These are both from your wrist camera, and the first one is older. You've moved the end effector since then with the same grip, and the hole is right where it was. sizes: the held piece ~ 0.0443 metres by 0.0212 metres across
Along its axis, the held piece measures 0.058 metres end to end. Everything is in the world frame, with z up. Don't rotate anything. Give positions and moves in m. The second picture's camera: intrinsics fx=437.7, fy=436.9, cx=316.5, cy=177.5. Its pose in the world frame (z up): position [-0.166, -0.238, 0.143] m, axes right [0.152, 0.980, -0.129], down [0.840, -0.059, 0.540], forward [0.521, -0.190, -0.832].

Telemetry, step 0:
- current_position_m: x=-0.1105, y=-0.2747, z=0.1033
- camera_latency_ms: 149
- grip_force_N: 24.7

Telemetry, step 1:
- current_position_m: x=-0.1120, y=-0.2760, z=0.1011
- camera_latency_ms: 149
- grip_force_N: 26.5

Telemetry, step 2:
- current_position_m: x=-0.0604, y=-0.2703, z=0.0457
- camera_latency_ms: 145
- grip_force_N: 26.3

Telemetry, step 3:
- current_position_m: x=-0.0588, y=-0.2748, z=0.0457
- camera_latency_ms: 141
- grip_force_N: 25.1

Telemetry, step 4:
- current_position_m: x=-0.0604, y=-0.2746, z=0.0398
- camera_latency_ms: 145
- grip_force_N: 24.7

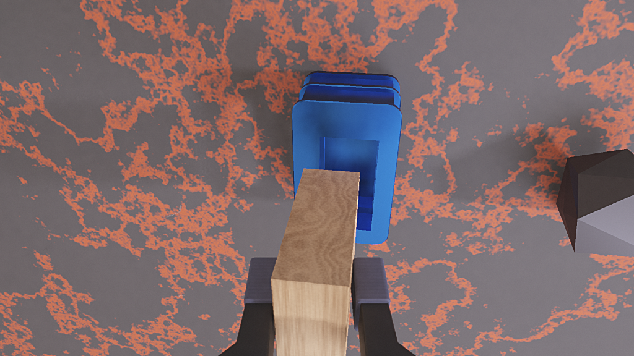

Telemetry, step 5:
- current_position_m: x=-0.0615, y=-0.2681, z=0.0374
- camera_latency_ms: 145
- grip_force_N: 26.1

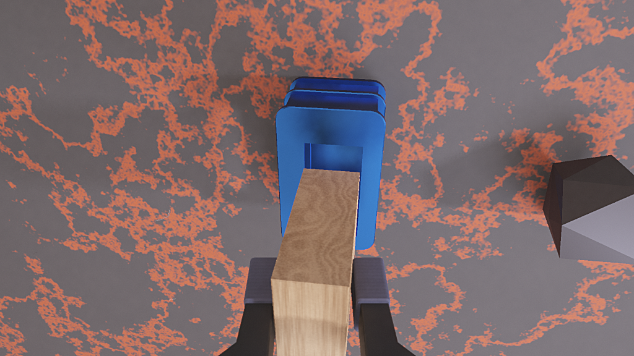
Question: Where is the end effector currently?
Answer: x=-0.0615, y=-0.2681, z=0.0374
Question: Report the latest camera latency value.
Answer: 145 ms
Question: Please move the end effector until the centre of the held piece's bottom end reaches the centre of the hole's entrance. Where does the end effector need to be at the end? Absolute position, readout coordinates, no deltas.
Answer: x=-0.0610, y=-0.2694, z=0.0195
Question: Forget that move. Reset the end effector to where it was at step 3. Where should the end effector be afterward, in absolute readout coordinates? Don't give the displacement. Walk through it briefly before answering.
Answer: Now at x=-0.0615, y=-0.2681, z=0.0374
Move by x=0.0027, y=-0.0067, z=0.0083
x: -0.0615 + 0.0027 = -0.0588
y: -0.2681 - 0.0067 = -0.2748
z: 0.0374 + 0.0083 = 0.0457
So: x=-0.0588, y=-0.2748, z=0.0457
